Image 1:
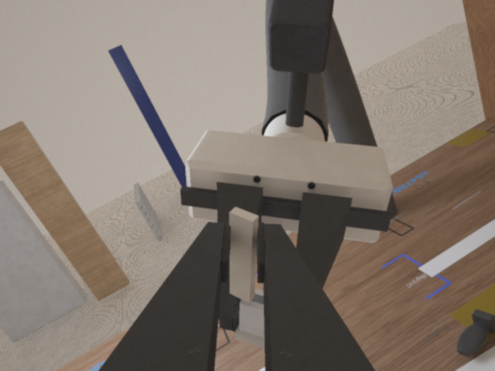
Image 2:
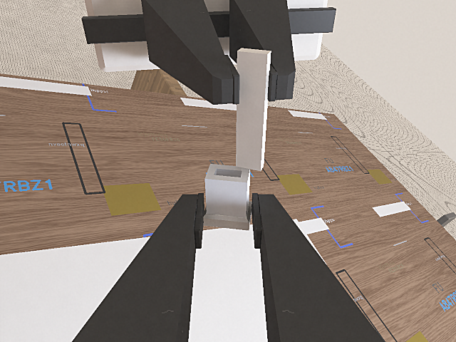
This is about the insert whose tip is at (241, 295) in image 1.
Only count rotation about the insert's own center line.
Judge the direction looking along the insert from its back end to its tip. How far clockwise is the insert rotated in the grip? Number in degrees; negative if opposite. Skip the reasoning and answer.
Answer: 31
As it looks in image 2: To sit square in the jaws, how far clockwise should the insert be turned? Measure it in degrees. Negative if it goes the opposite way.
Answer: -31
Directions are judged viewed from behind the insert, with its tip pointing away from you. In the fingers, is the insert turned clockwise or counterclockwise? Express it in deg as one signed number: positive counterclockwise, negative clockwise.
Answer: -31
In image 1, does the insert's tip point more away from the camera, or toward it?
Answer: away
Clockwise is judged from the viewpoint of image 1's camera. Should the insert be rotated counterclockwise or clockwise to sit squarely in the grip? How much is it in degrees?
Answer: 31° counterclockwise
